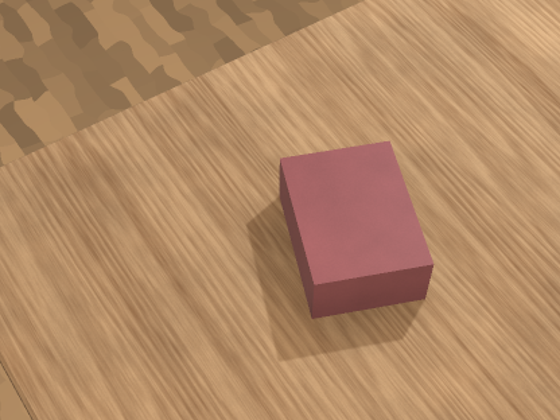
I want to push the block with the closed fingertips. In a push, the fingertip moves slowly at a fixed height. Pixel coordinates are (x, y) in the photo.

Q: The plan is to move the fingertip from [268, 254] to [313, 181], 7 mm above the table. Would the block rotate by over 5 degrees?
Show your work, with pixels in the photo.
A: In the photo, it goes mostly up.
The center of mass is at [351, 228]. Projected to the push's height, it's at [350, 238].
The push's line passes left of the center of mass.
Pushing up, left of the center of mass, turns it clockwise.
Answer: Yes.
